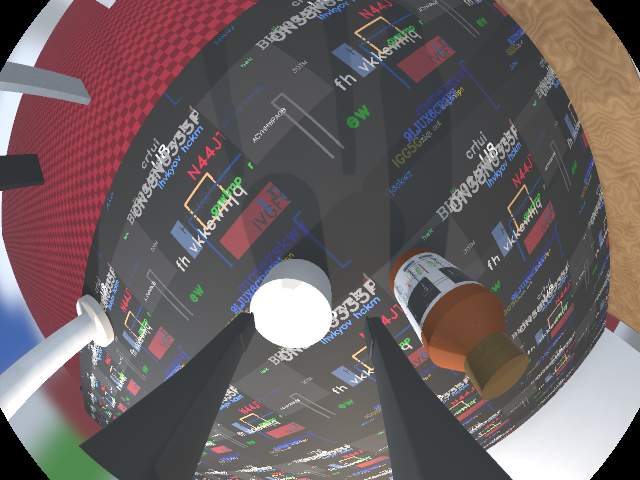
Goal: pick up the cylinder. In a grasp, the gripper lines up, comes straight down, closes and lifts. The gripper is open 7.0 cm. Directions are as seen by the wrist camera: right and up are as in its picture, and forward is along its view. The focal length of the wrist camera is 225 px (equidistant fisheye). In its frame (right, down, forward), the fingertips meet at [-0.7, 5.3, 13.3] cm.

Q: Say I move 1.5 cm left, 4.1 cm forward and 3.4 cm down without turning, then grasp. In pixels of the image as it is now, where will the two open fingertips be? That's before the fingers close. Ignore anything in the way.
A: [254, 339] and [336, 344]

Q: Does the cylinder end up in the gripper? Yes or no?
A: No
